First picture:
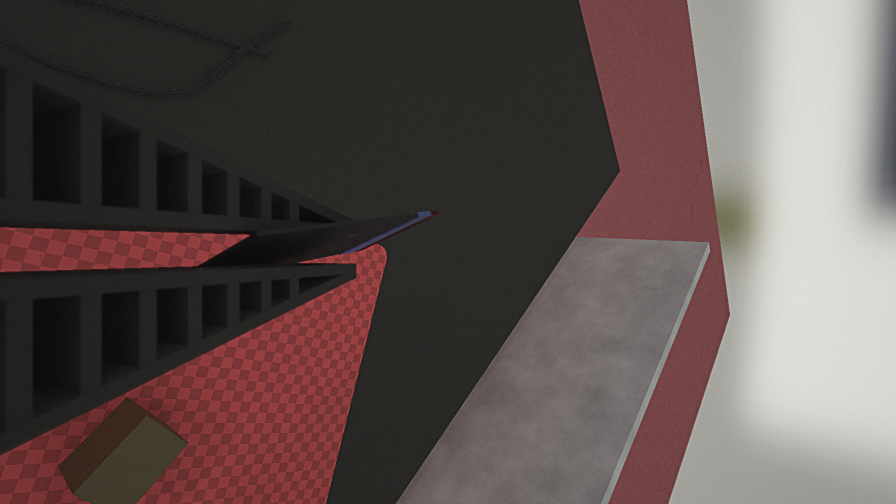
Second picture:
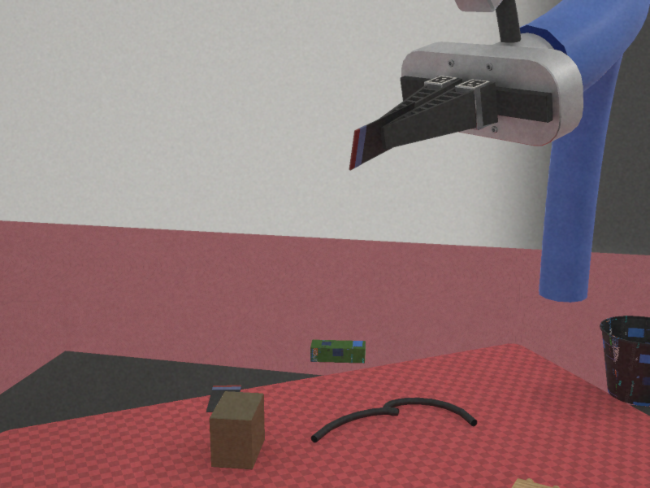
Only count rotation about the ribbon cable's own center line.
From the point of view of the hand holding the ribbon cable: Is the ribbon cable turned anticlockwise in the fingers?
Yes
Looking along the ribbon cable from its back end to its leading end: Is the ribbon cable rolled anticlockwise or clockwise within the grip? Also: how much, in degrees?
20 degrees anticlockwise
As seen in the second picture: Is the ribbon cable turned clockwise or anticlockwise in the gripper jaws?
Clockwise
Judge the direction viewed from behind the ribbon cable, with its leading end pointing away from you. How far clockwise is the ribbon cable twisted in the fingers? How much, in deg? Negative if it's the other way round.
-20
